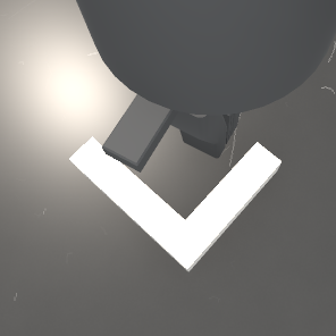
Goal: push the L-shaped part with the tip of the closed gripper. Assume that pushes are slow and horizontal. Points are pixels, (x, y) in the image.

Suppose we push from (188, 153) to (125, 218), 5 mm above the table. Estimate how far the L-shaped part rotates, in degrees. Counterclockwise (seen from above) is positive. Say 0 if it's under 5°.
13
